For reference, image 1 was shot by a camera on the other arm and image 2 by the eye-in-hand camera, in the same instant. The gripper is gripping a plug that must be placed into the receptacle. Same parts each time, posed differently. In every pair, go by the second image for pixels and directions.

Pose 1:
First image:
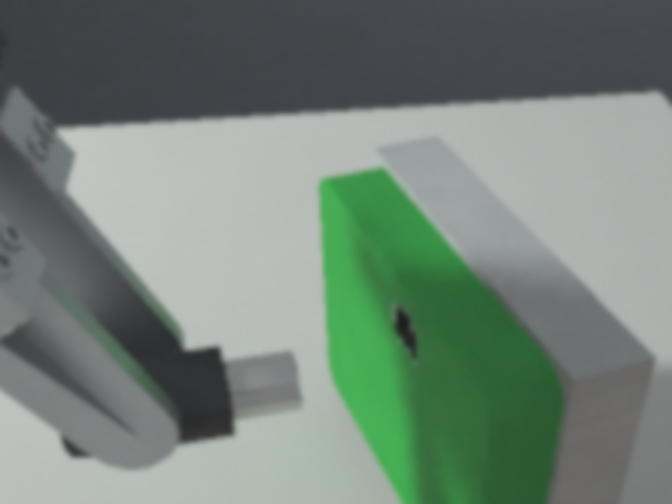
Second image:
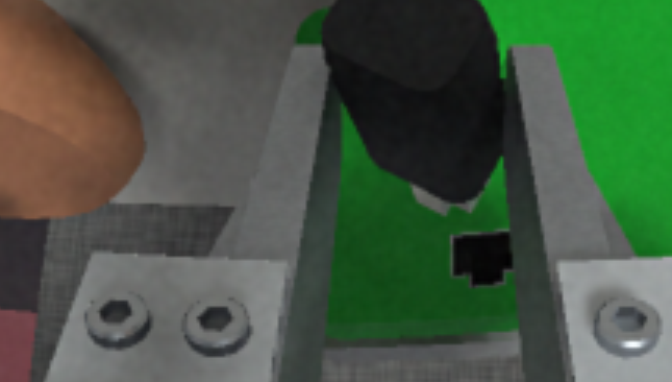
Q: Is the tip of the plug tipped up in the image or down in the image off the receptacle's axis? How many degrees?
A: 1° down
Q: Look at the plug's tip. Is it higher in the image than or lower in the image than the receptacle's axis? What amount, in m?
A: 0.0055 m higher
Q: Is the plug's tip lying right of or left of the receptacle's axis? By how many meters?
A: 0.0002 m left
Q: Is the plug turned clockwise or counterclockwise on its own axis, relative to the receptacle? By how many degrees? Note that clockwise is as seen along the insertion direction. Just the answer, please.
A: 30° clockwise
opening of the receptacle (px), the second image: (486, 253)
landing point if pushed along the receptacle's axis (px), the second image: (484, 224)

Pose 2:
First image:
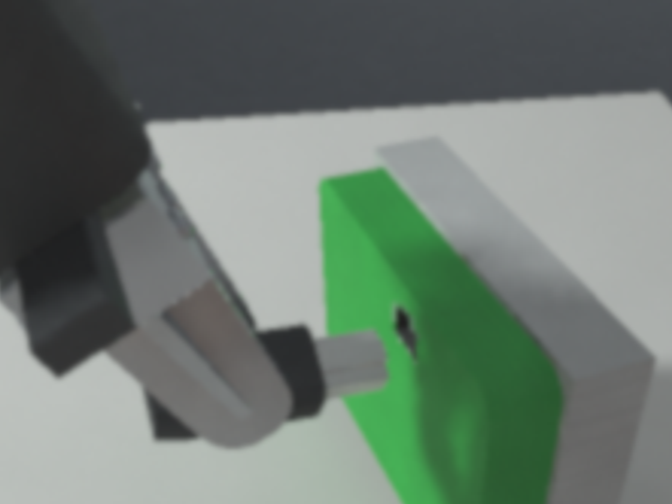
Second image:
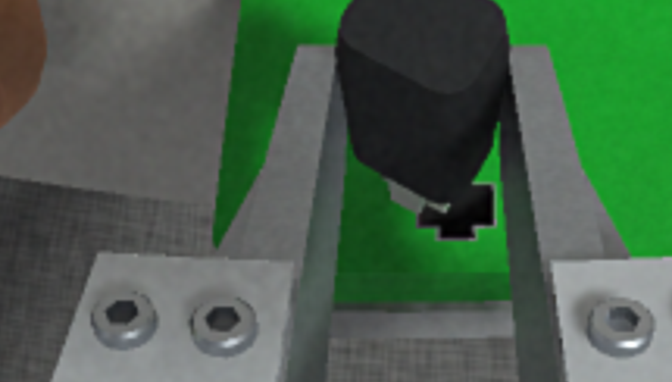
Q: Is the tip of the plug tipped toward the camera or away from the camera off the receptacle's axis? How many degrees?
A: 5° away
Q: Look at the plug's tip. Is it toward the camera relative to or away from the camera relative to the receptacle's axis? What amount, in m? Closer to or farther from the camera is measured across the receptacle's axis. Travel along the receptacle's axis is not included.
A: 0.0012 m away
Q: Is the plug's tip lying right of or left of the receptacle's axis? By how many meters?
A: 0.0053 m left
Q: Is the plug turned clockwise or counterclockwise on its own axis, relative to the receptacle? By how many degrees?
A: 30° clockwise
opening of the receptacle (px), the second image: (456, 205)
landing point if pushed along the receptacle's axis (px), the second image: (423, 199)

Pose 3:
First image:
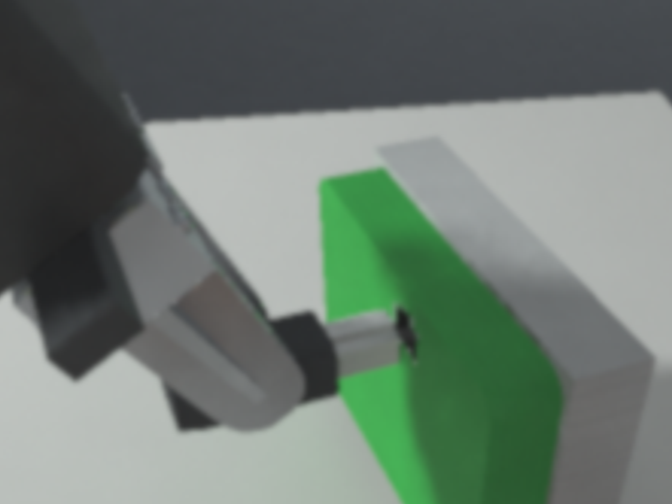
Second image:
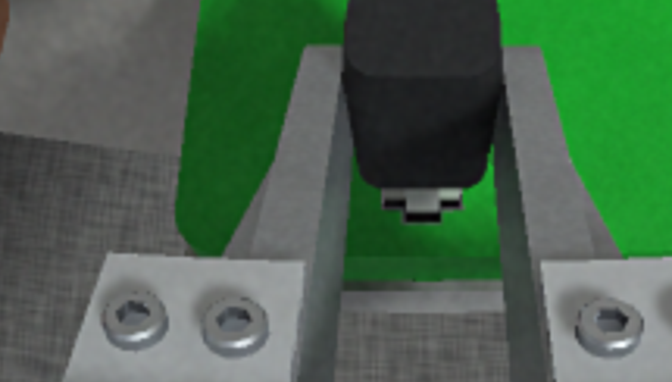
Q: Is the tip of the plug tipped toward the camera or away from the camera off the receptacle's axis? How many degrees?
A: 0°
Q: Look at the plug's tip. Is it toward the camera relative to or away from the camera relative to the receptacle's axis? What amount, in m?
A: 0.0000 m
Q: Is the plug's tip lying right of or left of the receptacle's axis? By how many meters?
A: 0.0000 m
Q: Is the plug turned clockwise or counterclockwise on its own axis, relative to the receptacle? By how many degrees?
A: 0°
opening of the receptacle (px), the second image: (422, 187)
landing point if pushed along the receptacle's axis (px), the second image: (422, 187)
